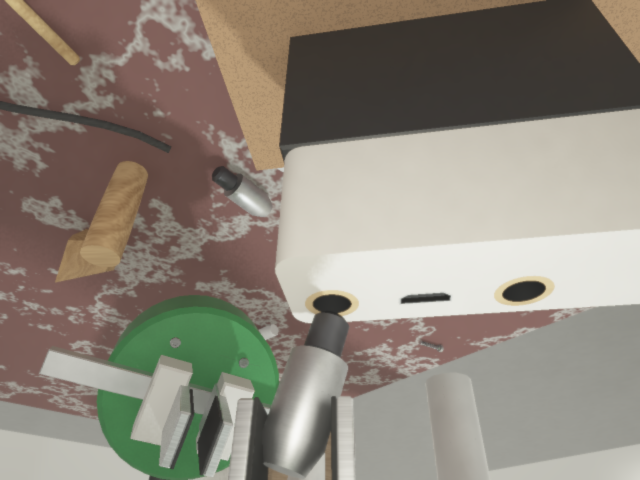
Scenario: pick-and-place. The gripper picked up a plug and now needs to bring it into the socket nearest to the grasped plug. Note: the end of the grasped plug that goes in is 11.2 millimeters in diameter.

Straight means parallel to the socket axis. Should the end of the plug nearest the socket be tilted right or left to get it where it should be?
left
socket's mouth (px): [332, 304]
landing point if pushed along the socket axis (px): [332, 311]
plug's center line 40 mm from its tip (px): [289, 454]

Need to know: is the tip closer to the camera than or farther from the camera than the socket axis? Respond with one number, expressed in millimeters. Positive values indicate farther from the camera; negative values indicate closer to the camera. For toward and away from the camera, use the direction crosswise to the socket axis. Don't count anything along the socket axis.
4.3

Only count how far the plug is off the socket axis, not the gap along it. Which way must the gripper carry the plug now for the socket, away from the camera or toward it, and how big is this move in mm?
Toward the camera, 4.3 mm.
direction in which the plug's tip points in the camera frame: [0.29, -0.78, 0.56]
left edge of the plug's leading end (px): [320, 314]
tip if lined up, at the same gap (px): [332, 310]

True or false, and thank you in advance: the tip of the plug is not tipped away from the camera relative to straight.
True

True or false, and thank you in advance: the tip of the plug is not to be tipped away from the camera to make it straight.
False
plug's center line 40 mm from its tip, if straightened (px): [333, 460]
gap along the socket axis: 2.2 mm
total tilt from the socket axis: 16°
